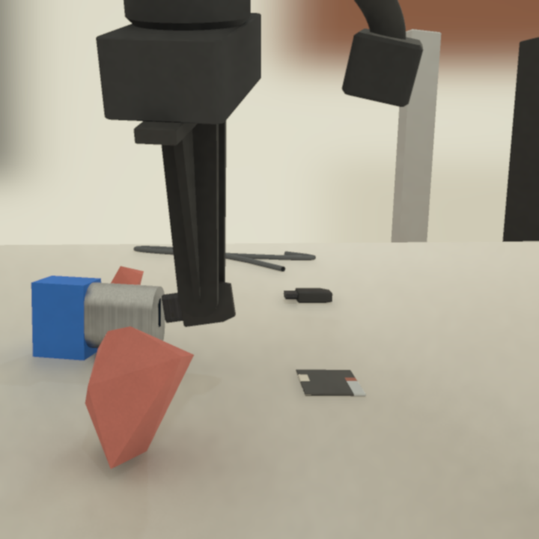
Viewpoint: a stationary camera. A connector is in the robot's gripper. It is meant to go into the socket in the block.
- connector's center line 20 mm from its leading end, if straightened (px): (203, 311)
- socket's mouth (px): (159, 313)
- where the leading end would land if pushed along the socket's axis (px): (157, 308)
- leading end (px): (164, 309)
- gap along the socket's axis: 3.5 mm
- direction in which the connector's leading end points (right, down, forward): [-0.99, 0.14, 0.05]

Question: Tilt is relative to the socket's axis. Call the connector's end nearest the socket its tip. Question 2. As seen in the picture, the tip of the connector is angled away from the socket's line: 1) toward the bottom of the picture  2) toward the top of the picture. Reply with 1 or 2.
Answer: 1

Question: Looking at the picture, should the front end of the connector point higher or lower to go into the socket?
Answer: higher
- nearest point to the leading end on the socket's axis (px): (166, 313)

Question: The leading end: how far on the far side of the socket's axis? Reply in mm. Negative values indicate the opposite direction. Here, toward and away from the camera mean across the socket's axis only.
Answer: -4.0

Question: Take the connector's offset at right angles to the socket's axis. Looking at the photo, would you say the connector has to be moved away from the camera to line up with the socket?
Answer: Yes

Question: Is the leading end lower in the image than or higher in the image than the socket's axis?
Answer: higher

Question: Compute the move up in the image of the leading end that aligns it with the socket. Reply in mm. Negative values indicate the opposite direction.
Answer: -2.1
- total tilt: 12 degrees
